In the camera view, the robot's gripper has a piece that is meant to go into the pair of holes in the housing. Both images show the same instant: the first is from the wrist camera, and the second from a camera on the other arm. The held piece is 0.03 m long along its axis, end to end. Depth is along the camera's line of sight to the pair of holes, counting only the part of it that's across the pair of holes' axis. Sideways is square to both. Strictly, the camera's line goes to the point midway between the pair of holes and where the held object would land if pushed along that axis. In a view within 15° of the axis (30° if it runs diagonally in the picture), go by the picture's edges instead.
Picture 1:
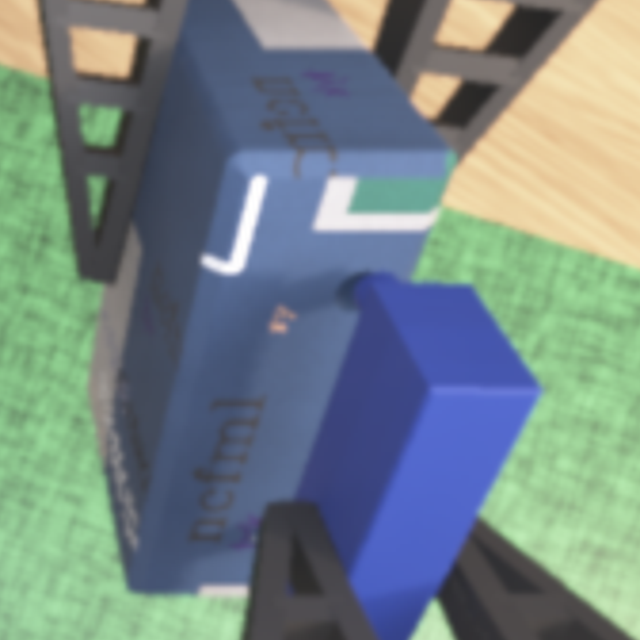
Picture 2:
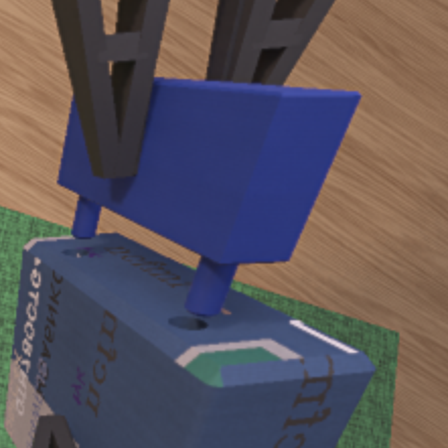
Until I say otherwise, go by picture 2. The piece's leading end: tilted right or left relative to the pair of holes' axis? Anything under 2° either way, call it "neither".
left

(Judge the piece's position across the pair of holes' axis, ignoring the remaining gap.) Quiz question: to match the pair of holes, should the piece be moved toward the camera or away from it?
Away from it

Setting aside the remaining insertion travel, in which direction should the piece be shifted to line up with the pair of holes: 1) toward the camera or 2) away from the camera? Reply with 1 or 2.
2

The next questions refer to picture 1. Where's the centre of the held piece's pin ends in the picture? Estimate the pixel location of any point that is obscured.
(323, 429)

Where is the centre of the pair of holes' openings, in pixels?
(310, 426)

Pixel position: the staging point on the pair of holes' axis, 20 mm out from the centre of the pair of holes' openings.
(353, 527)

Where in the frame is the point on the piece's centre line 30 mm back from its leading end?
(389, 590)

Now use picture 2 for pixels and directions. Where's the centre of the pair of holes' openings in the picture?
(122, 282)

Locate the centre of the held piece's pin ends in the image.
(131, 268)

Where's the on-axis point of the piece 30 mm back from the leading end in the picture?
(182, 84)

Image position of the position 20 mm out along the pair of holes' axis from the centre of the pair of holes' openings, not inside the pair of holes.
(145, 173)

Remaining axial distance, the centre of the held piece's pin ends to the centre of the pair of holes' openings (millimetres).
3.5 mm

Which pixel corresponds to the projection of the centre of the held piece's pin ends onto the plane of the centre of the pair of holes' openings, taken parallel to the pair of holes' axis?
(127, 286)

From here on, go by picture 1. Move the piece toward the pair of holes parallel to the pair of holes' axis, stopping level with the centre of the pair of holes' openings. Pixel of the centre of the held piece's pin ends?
(316, 413)
